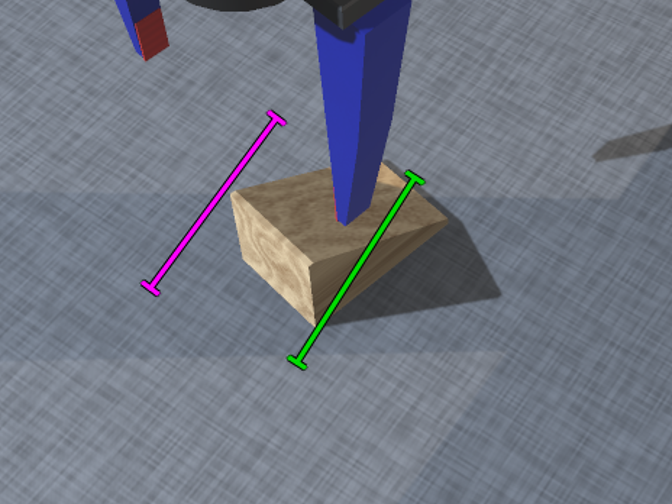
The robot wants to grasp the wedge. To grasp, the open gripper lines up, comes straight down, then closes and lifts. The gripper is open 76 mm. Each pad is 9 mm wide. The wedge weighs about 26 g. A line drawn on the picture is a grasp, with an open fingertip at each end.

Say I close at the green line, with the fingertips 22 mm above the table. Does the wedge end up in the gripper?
No
